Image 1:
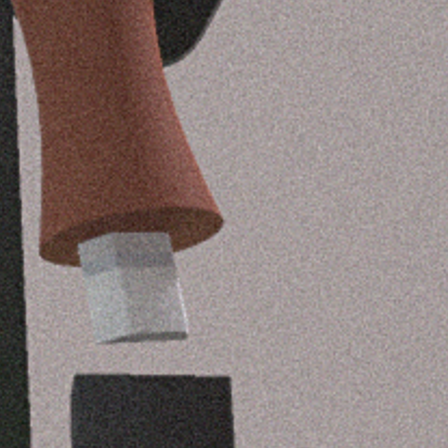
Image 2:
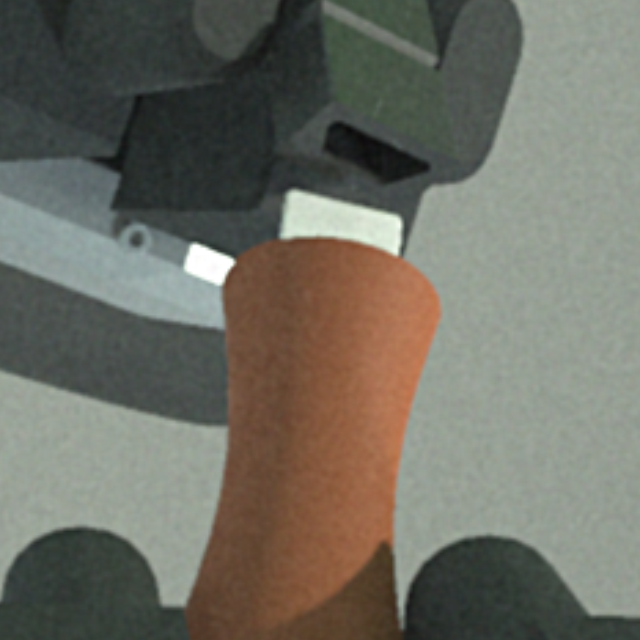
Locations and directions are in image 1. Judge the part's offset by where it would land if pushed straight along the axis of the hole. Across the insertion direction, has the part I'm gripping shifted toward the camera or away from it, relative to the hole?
It has shifted toward the camera.
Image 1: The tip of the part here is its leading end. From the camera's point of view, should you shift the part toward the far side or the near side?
The far side
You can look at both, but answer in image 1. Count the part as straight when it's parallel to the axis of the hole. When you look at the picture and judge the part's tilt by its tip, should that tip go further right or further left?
The tip should go further left.
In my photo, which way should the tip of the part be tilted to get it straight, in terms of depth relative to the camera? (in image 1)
Toward the camera
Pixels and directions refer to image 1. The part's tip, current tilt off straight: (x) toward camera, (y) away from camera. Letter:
y
